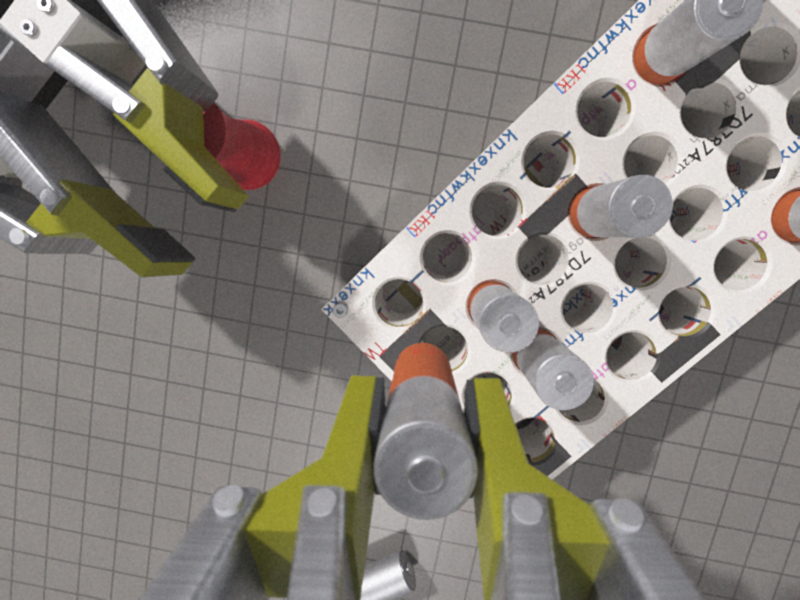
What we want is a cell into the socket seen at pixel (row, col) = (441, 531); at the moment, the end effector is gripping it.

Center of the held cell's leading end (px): (422, 370)
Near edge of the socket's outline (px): (524, 419)
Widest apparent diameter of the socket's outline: 48 px
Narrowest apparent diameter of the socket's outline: 44 px
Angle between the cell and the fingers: 25°
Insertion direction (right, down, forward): [0.05, -0.14, 0.99]
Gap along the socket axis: 31 mm
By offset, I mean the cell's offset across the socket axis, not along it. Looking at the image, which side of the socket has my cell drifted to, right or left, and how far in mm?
Left, 29 mm
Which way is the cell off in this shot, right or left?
It's off to the left.
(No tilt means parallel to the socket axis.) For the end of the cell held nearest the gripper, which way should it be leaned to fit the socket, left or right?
left
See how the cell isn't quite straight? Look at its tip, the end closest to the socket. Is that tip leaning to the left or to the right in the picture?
Left
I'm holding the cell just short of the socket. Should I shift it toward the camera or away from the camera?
I should shift it away from the camera.
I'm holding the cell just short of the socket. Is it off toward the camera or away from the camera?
It's off toward the camera.
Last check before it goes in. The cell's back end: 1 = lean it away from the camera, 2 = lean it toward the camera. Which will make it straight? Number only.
1
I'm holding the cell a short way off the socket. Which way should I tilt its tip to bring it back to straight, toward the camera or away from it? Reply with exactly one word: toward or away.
toward
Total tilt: 2°
